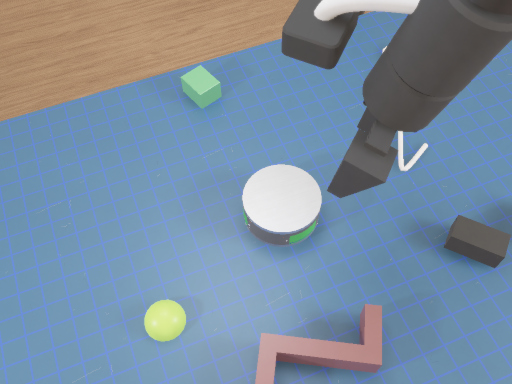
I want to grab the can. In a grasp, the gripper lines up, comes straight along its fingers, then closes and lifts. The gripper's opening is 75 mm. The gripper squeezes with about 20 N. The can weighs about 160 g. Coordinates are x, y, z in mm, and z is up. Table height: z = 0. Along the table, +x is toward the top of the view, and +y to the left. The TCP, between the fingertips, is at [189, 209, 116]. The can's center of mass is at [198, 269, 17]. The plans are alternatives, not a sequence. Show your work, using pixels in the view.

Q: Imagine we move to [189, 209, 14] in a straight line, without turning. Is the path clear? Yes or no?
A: Path of the gripper's tip: [349, 159] to [336, 212]
Height above the table: 116 mm to 14 mm
Nothing is in the way.
Answer: Yes

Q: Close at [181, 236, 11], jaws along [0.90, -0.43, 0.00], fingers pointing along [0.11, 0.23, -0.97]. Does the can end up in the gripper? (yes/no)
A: Open fingertips: [298, 249] and [323, 194]
Their height above the table: 11 mm
Way in: clear.
The fingers overlap it by 25 mm from their tips.
They meet a corner or a slope.
That's too steep for friction to hold.
Answer: no
